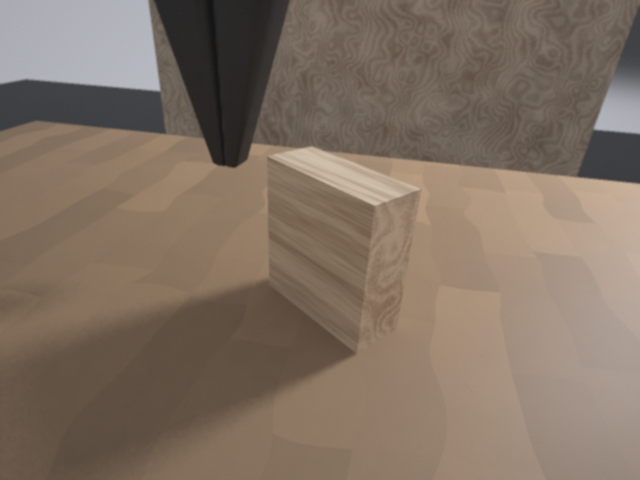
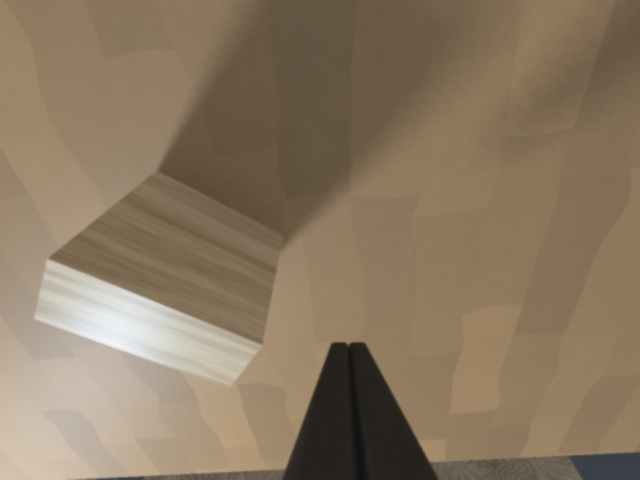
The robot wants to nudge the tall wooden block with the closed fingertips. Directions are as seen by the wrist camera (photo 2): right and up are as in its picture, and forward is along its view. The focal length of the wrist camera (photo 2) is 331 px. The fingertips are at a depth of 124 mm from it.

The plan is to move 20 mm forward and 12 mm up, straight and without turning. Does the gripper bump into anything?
No
